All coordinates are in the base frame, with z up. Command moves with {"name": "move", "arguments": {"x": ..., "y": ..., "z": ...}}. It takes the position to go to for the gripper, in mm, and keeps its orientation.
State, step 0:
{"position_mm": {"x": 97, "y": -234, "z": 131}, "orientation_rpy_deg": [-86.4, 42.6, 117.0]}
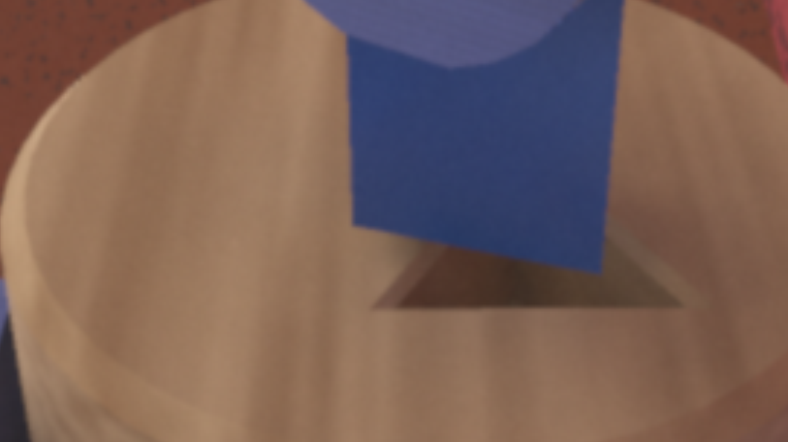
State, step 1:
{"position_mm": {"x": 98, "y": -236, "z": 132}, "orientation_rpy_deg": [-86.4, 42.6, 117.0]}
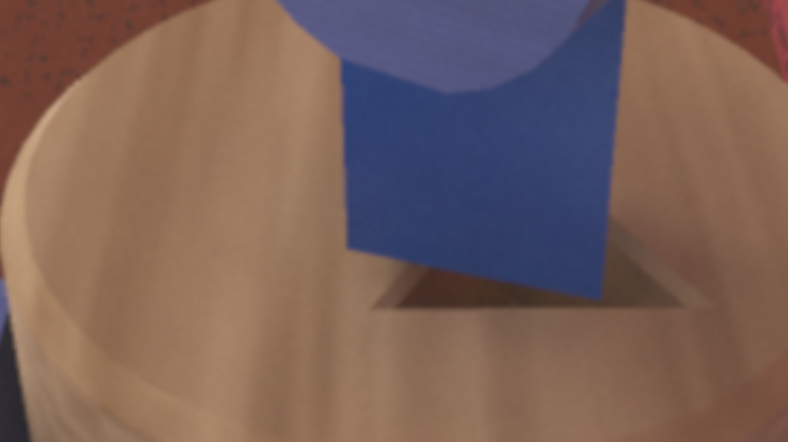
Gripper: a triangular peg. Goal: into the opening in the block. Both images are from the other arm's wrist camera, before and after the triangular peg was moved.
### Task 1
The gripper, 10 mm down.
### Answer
{"name": "move", "arguments": {"x": 98, "y": -236, "z": 122}}
